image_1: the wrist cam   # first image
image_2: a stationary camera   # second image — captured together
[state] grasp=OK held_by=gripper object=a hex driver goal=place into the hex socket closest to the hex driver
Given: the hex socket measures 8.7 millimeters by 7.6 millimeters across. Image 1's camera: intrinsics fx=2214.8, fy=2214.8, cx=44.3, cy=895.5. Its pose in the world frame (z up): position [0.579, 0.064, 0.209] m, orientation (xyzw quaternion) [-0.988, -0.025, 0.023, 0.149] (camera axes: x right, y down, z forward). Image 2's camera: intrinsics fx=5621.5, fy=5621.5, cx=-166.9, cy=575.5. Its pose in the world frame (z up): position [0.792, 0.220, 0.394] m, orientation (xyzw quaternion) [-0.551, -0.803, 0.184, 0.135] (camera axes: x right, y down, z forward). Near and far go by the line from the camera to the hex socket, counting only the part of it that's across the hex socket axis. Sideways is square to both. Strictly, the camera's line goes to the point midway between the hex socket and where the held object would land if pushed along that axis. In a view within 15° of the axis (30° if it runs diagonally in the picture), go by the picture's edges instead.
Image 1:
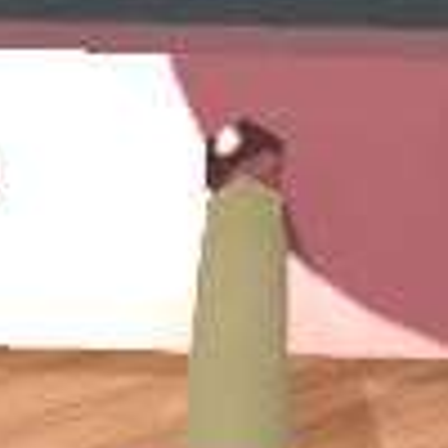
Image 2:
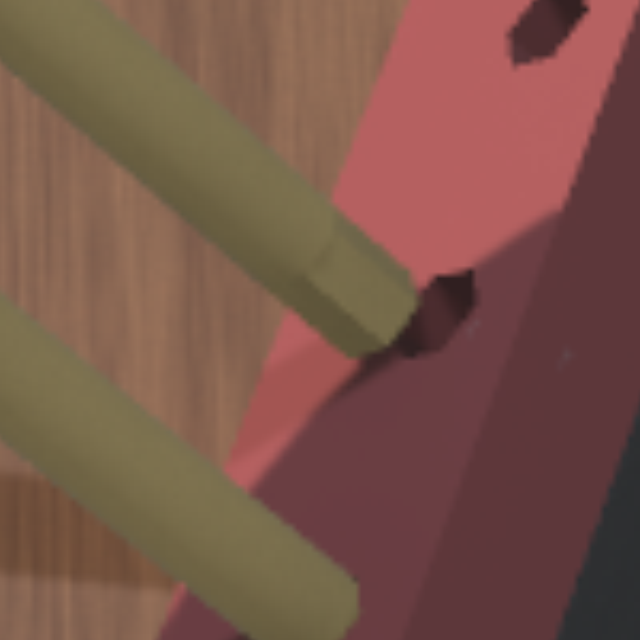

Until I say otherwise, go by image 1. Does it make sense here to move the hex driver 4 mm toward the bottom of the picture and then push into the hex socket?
No. That move goes the wrong way. Roll the hex driver 6° clockwise, as seen from its back end. Shift the hex driver 4 mm toward the top of the picture. Then slide it straight in.
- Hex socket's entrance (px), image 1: (243, 165)
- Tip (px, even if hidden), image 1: (245, 215)
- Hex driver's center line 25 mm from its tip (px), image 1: (242, 298)
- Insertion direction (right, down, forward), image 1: [0.07, -0.53, 0.84]
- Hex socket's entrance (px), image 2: (436, 314)
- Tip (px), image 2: (384, 320)
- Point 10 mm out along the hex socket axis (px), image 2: (347, 238)
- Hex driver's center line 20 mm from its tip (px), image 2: (204, 165)
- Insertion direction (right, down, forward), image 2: [0.70, 0.53, 0.47]
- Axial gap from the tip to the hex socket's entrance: 1 mm
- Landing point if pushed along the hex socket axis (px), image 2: (393, 327)
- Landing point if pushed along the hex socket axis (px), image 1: (245, 212)
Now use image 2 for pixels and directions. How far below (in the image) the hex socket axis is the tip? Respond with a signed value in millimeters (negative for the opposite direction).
3
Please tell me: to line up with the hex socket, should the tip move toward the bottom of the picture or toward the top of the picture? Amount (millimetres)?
Up, 3 mm
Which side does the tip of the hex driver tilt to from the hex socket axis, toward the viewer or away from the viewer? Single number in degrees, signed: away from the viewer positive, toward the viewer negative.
-1
